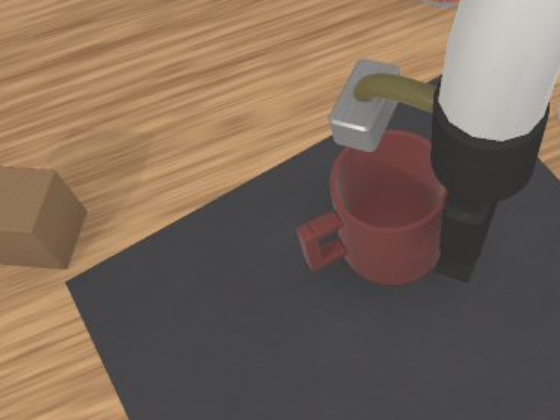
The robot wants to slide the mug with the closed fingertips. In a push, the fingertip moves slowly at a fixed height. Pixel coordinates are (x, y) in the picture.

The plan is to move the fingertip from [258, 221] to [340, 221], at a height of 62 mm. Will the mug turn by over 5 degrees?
Yes.
